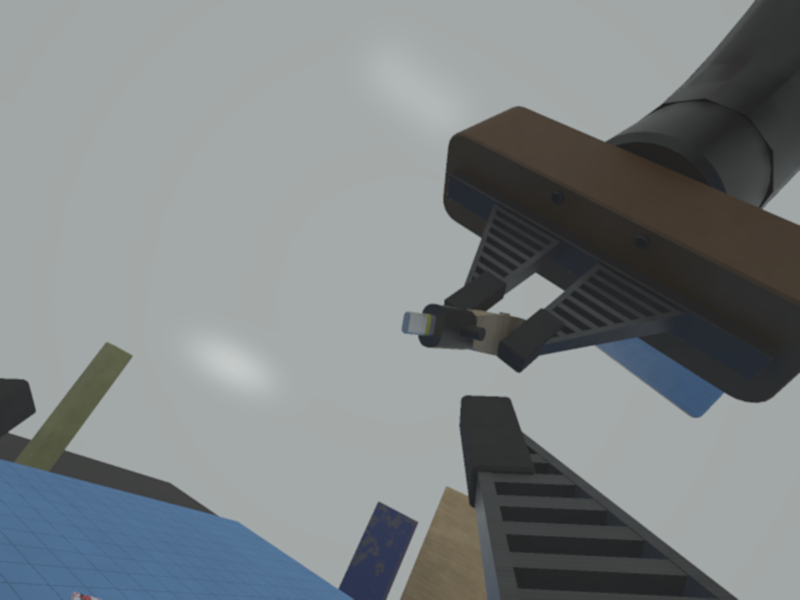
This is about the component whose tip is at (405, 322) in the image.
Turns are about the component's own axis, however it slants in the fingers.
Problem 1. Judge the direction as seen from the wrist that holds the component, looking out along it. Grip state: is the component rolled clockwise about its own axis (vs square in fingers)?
yes

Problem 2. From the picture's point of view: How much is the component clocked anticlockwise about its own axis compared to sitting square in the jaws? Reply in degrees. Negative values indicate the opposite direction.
25

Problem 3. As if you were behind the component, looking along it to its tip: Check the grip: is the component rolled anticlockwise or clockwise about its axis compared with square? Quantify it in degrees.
clockwise, 25°

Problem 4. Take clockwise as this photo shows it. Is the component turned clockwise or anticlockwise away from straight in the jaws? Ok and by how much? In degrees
anticlockwise, 25°
